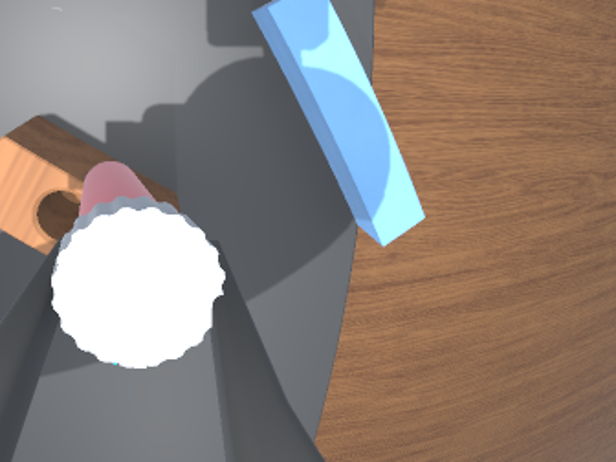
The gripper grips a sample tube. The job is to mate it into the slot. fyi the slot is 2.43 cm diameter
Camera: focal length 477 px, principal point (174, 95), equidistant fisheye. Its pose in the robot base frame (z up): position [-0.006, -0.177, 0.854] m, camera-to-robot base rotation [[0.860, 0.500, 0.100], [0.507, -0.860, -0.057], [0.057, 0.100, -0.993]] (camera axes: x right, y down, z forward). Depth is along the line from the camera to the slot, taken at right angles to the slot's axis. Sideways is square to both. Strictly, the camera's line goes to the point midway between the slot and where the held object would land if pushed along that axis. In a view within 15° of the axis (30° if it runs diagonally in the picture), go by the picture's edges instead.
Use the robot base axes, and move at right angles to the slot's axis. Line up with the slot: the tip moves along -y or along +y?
-y

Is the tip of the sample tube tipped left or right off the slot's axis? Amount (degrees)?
3° left

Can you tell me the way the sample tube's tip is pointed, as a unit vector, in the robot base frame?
[-0.02, -0.19, -0.98]

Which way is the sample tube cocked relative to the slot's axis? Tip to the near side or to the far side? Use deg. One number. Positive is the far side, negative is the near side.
11

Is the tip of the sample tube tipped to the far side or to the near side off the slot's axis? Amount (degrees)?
11° to the far side

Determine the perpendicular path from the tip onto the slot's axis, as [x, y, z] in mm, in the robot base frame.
[-11.5, -23.8, 0.0]

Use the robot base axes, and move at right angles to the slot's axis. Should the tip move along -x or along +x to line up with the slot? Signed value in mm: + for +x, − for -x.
-12

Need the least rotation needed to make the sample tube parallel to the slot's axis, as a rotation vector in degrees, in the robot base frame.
[11, -1, 0]

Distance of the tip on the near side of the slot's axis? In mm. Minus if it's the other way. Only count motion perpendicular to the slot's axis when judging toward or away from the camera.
22
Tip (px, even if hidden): (110, 188)
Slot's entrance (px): (62, 218)
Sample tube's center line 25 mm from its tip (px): (113, 197)
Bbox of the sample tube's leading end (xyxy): [86, 163, 135, 212]
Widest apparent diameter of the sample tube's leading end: 50 px
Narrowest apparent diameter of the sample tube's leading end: 49 px
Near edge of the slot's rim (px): (71, 194)
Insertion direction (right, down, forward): [-0.06, -0.10, 0.99]
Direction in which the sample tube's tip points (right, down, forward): [-0.17, 0.05, 0.98]
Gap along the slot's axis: 2 mm
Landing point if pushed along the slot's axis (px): (111, 186)
